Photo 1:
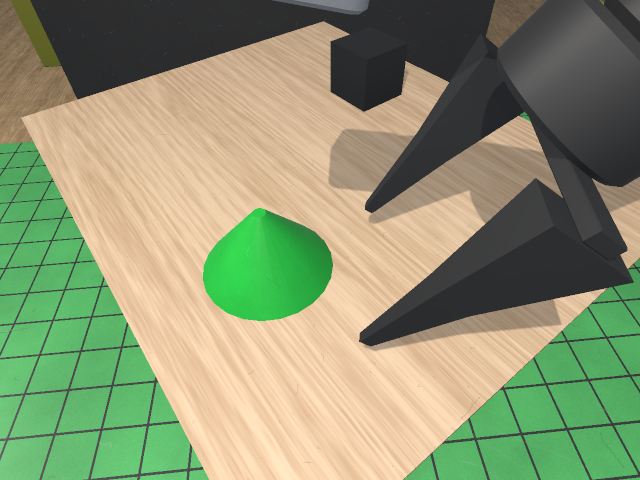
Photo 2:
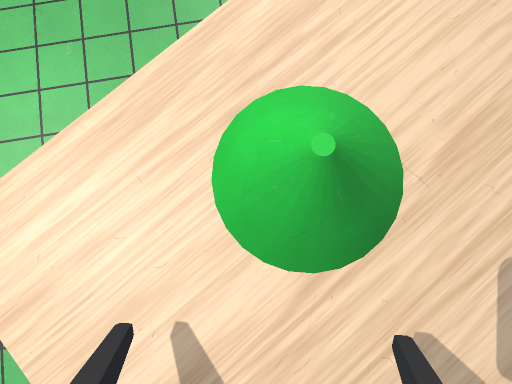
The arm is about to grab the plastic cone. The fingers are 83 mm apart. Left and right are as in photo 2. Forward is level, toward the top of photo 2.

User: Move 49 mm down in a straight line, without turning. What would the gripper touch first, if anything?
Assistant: The table
